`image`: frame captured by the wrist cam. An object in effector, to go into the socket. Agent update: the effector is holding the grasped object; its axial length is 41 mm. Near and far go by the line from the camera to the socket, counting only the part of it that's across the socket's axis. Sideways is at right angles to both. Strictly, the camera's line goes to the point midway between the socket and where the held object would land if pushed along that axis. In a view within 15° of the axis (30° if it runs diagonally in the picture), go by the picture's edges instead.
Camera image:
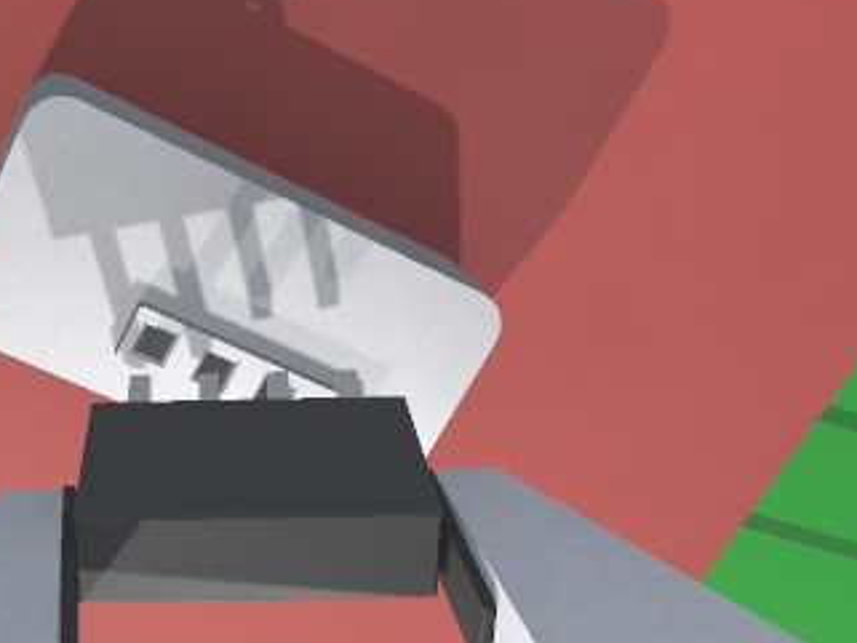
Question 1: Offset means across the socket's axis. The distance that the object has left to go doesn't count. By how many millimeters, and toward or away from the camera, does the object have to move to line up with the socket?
2 mm away from the camera.
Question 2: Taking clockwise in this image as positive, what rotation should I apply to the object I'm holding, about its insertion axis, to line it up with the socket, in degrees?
+28.0°
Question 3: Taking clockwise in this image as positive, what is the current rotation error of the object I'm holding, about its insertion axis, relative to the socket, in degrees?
-28.0°
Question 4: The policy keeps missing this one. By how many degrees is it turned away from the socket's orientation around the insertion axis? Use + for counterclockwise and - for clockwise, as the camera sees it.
28.0°
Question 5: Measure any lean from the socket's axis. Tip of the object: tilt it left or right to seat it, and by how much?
Left by 6.6°
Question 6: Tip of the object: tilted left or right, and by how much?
Right by 6.6°
